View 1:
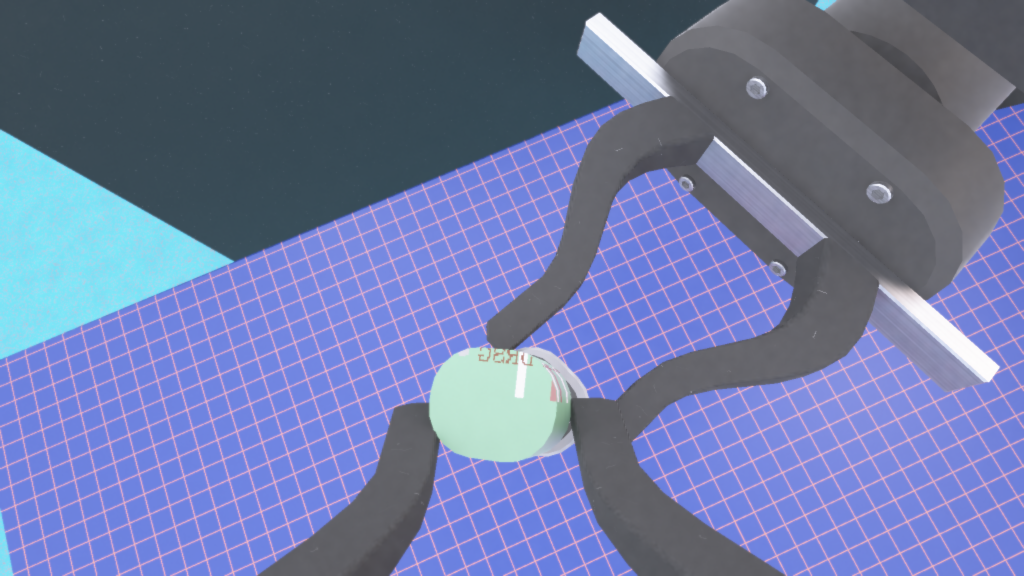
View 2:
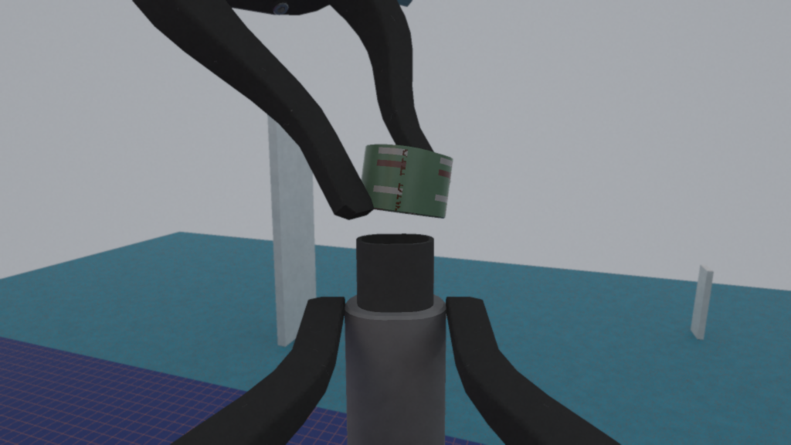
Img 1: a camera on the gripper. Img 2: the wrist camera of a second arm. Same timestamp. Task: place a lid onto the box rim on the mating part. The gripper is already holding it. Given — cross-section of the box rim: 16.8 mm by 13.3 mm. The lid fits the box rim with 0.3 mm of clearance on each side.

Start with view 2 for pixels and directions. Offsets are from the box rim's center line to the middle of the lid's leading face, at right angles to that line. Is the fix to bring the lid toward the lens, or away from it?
Toward the lens, 2.9 mm.

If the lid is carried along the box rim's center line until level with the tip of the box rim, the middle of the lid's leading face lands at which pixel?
(401, 236)

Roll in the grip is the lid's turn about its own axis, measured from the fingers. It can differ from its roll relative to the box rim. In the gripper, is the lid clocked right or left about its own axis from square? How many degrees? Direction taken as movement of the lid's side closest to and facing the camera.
Left, 8°

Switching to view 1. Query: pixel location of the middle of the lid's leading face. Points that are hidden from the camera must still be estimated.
(513, 404)

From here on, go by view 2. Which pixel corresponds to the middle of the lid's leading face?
(401, 213)

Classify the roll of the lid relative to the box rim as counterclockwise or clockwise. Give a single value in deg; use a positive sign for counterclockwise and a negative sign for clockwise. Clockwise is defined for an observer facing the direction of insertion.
40

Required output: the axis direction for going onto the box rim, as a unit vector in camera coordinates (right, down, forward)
[0.00, 0.99, 0.14]

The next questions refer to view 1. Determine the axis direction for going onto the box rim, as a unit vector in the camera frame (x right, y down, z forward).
[0.08, 0.20, 0.98]

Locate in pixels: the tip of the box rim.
(533, 400)

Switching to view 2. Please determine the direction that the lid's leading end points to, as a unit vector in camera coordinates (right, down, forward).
[-0.13, 0.99, 0.02]

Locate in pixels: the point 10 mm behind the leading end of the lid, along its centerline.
(407, 168)

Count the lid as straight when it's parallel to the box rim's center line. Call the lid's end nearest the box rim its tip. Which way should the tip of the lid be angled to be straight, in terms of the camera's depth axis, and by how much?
Away from the camera, 7°

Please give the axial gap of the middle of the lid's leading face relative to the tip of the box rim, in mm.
5.2 mm

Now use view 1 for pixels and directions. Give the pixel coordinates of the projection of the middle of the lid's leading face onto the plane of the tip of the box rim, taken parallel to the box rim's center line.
(516, 404)

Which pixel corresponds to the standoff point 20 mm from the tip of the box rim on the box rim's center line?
(528, 398)

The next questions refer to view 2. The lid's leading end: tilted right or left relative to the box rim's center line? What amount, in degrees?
Left, 8°

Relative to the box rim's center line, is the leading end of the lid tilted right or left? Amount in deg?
Left, 8°

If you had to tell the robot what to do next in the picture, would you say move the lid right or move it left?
I'd say move it left.

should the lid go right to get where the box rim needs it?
no

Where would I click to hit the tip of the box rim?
(395, 238)

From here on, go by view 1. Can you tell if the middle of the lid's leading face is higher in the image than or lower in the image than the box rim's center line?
Lower

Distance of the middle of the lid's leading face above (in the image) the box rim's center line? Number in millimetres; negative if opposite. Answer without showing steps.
-0.9
